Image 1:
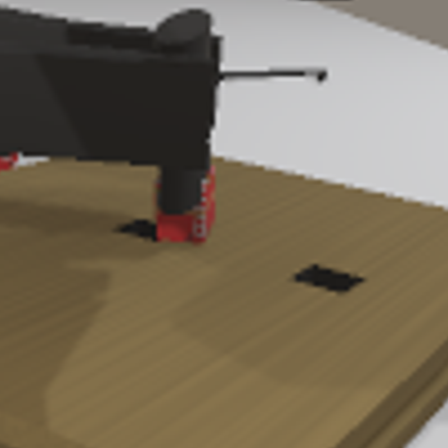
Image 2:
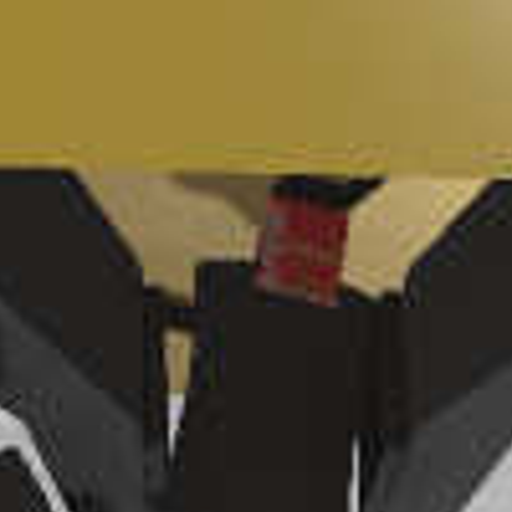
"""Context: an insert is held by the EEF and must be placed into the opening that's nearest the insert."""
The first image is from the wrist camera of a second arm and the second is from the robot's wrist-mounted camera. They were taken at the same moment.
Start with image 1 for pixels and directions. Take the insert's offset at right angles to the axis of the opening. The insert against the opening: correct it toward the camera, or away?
away

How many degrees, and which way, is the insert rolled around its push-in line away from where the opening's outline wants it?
19° counterclockwise.

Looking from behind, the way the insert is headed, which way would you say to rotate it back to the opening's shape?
Clockwise.

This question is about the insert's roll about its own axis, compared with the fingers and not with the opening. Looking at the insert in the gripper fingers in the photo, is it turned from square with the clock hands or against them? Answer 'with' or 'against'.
with

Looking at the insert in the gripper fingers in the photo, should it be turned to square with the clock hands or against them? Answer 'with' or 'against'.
against

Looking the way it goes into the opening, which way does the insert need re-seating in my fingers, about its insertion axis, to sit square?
Counterclockwise

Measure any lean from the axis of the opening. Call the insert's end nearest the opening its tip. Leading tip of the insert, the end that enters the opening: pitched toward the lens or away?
Away

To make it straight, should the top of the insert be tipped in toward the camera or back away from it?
It should be tipped 9 degrees back away from the camera.

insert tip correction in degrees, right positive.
-5

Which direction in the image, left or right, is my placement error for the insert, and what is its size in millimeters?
Right, 6 mm

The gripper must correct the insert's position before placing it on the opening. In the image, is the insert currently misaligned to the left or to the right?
To the right

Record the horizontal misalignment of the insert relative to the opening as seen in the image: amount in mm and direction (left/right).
6 mm right
